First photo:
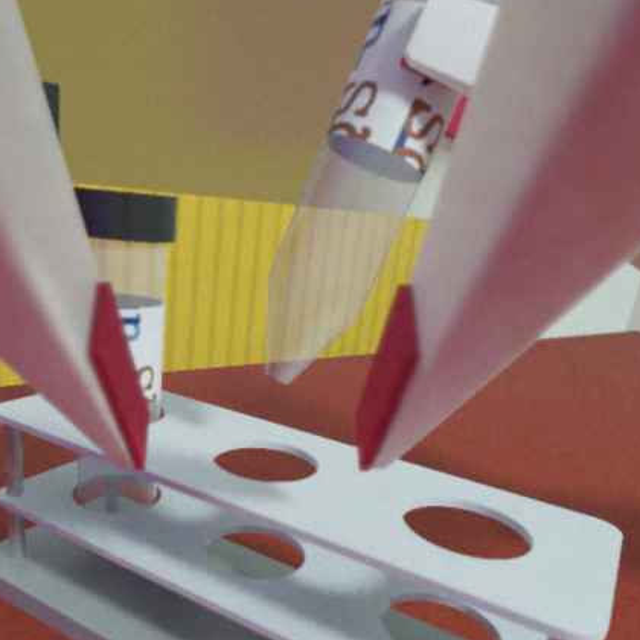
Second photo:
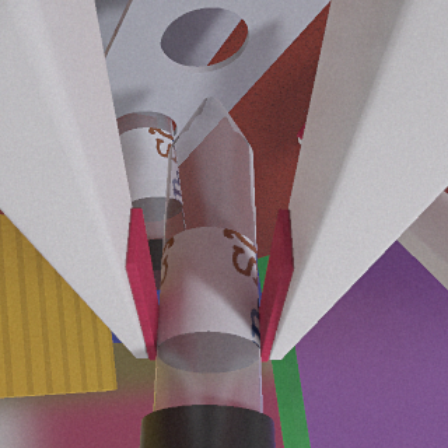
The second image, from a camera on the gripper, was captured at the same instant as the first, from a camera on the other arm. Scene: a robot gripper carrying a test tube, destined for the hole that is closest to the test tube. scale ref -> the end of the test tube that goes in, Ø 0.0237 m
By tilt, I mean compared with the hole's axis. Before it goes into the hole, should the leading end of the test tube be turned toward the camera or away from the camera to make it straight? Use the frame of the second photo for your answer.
toward
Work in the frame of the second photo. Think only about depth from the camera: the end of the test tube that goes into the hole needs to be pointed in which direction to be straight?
Toward the camera
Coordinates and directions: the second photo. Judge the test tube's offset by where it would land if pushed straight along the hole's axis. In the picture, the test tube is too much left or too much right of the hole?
Too much left
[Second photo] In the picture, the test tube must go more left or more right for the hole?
More right
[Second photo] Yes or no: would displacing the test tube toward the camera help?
No
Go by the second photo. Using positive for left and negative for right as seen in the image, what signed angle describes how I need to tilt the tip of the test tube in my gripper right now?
6°
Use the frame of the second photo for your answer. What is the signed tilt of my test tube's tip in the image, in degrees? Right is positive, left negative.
6°
